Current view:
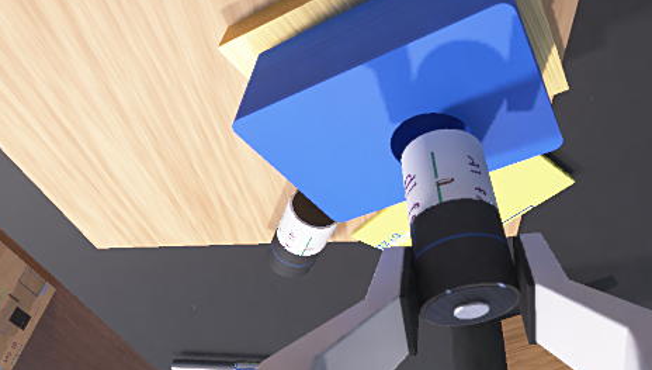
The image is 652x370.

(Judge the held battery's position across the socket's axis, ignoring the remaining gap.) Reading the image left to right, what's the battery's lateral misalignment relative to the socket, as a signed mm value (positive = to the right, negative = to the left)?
+2.9 mm
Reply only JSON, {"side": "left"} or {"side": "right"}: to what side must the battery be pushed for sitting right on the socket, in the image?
{"side": "left"}
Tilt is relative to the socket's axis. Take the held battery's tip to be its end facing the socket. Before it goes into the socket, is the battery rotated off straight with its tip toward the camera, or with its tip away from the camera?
It's rotated with its tip toward the camera.
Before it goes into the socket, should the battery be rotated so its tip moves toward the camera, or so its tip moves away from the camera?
It should be rotated so its tip moves away from the camera.
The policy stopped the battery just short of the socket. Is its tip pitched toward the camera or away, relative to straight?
Its tip is pitched toward the camera.
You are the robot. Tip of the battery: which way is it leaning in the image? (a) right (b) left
b
